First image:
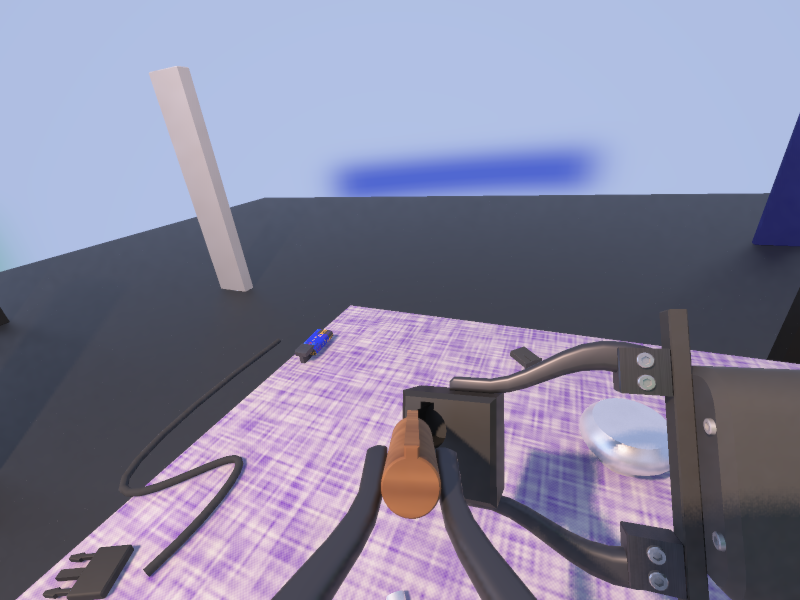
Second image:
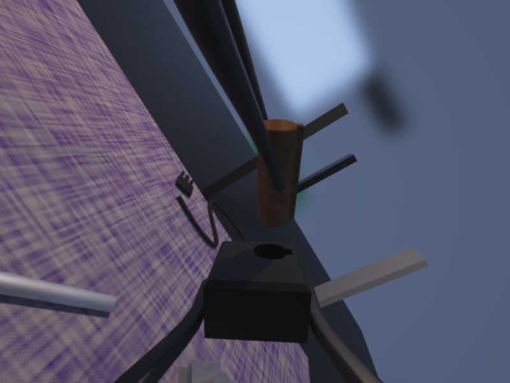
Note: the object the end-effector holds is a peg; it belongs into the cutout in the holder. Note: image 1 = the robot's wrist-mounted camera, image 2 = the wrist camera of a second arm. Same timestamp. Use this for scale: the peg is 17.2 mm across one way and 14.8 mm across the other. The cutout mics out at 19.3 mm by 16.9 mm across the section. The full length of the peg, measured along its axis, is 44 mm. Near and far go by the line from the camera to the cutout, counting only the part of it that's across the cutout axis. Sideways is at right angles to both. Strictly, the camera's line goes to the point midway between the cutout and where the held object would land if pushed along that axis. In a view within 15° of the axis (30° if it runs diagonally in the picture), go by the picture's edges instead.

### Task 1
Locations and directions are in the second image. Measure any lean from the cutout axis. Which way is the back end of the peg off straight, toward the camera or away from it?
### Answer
Toward the camera, by 22°.

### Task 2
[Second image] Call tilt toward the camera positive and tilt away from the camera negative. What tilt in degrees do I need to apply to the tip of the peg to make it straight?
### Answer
+22°
